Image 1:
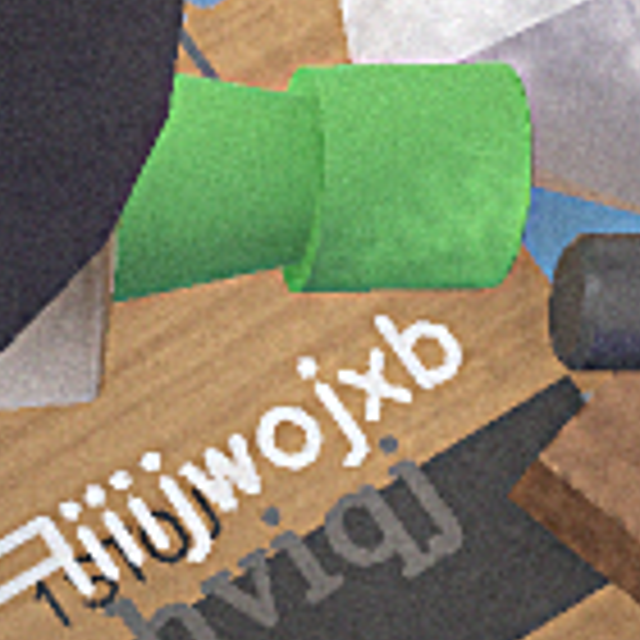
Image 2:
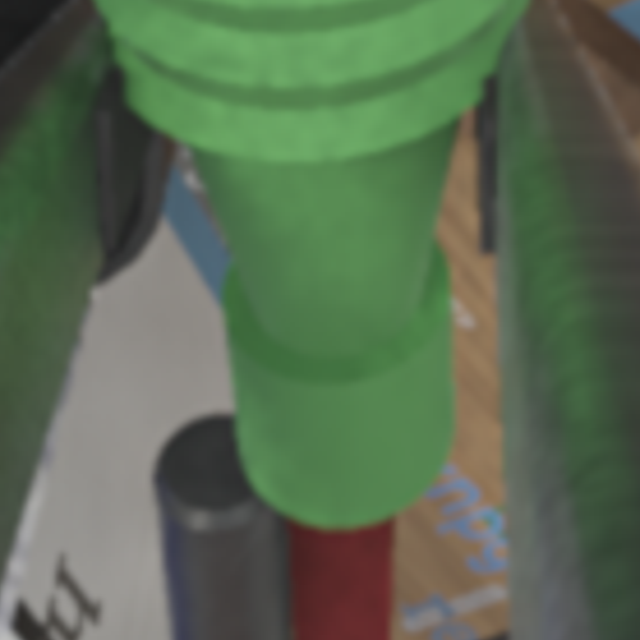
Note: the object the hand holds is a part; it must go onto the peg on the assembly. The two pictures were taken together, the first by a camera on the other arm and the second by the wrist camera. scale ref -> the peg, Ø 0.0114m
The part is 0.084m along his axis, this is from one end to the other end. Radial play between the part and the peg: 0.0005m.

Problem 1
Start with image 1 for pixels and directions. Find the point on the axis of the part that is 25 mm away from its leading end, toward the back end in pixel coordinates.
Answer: (203, 182)
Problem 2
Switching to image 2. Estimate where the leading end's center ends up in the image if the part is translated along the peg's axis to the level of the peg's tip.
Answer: (348, 467)
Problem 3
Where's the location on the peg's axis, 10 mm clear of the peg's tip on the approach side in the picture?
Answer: (212, 381)
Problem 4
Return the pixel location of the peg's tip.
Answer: (218, 461)
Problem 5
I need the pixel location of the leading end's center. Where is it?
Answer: (347, 426)
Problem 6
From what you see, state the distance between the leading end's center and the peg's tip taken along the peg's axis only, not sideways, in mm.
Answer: 5 mm
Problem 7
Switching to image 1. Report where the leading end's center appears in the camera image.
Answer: (498, 177)
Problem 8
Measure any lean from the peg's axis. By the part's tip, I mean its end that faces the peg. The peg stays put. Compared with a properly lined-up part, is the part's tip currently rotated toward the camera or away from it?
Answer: The tip is rotated 1.8° away from the camera.
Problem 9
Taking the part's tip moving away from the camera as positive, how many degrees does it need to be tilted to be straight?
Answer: -1.8°
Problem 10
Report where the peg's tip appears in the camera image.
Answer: (566, 303)
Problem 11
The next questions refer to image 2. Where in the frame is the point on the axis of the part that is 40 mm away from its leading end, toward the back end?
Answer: (319, 61)
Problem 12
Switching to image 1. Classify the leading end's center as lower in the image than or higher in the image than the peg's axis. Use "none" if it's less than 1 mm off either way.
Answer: higher
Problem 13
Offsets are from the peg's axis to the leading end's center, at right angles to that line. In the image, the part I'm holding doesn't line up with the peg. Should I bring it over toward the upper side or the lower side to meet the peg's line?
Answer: lower
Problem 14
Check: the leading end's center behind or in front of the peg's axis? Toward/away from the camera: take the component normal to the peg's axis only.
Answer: behind
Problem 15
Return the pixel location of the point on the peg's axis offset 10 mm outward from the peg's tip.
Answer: (446, 302)
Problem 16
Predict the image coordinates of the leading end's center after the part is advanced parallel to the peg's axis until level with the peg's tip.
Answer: (558, 177)
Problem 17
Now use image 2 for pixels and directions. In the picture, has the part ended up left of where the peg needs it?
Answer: No
